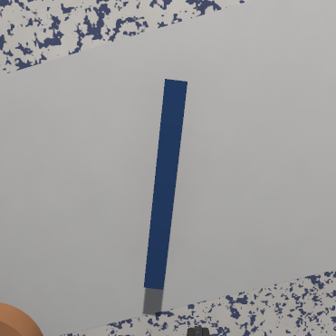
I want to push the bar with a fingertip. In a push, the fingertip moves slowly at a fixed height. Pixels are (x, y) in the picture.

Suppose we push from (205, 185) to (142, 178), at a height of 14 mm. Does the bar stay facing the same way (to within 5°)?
No.
